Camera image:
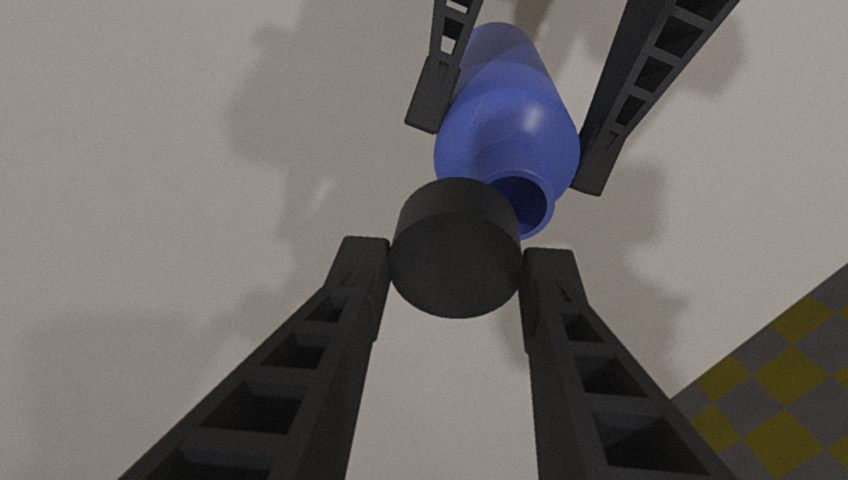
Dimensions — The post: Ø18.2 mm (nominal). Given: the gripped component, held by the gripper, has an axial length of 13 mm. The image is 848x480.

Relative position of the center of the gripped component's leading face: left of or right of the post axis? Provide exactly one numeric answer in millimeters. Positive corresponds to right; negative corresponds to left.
-11
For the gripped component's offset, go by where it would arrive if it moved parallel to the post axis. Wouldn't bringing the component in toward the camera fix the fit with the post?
Yes
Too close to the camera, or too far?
Too far.
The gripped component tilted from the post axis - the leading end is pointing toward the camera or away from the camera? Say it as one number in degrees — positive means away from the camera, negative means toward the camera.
0
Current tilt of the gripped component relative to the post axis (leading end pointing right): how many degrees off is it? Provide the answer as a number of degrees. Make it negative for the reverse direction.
0
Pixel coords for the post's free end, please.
(511, 207)
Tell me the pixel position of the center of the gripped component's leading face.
(457, 229)
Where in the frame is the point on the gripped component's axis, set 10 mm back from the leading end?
(455, 259)
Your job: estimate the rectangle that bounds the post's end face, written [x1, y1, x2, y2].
[467, 168, 555, 243]
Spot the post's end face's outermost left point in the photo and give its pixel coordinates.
(467, 209)
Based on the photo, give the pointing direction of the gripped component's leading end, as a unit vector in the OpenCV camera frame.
[0.10, -0.57, 0.82]
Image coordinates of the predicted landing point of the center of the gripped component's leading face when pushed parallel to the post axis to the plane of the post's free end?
(458, 212)
